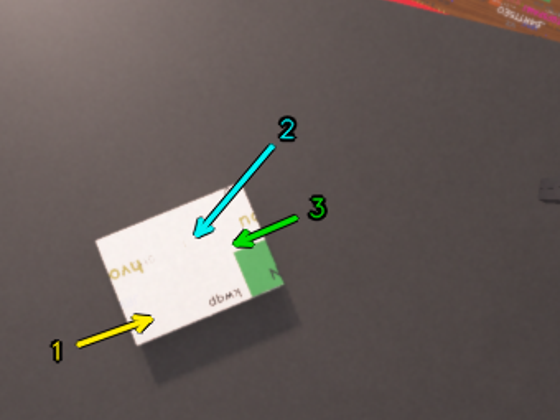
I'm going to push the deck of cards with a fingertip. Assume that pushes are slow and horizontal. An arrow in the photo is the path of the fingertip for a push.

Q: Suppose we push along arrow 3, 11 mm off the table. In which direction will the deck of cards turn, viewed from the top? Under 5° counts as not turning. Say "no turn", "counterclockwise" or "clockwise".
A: no turn
